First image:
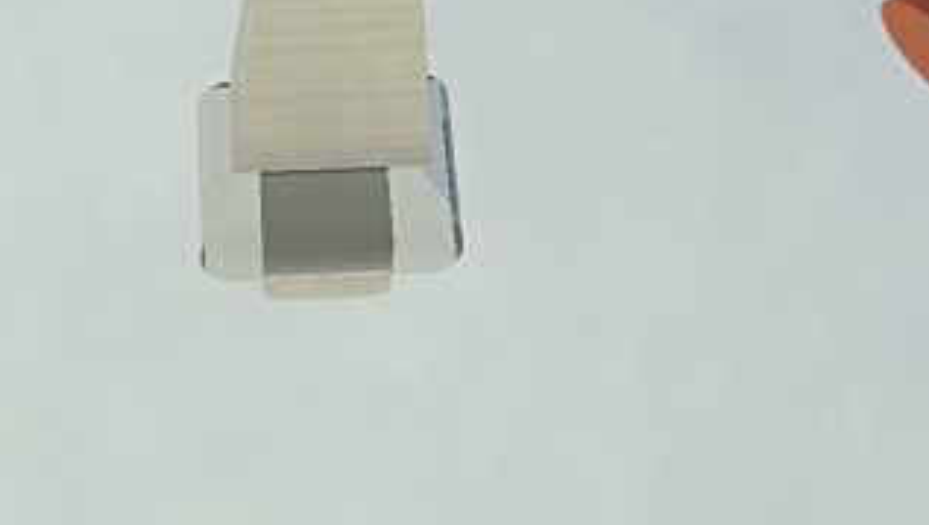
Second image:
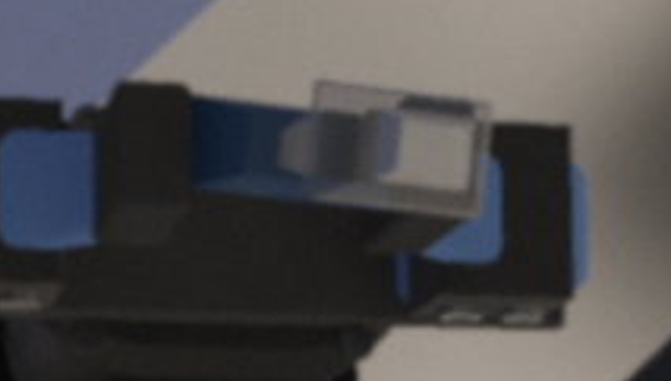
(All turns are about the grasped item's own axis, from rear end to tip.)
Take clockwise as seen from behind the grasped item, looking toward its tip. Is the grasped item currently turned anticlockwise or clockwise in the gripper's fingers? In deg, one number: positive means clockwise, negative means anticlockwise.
-4
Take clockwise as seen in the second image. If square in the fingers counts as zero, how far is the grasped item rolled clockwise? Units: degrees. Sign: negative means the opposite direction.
4
